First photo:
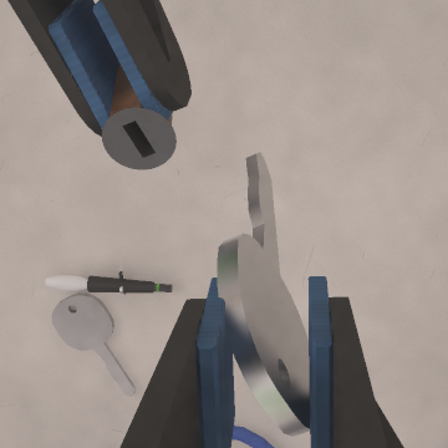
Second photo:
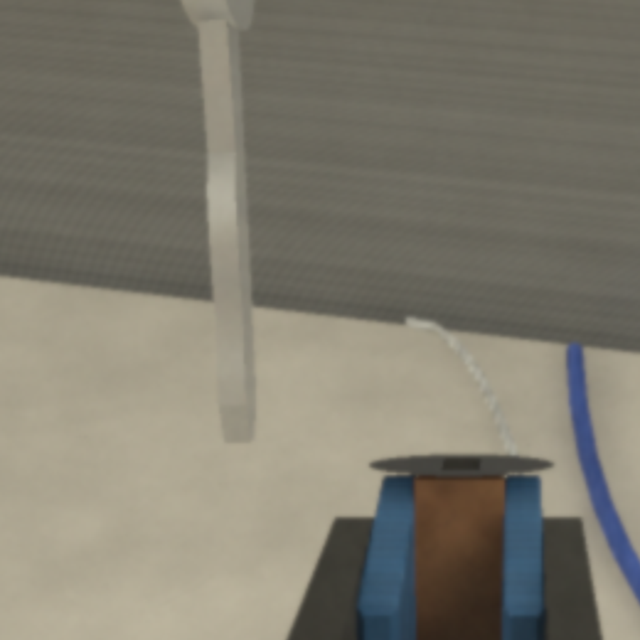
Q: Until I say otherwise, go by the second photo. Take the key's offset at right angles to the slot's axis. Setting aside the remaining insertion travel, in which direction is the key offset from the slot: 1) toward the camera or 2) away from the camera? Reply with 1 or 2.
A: 2
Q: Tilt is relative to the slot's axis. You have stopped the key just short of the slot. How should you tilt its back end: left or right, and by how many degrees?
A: Right, 2°
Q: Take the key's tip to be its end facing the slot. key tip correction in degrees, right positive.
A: -2
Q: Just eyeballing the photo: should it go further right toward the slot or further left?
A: It should go further right.
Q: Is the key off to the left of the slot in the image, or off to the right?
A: It's off to the left.
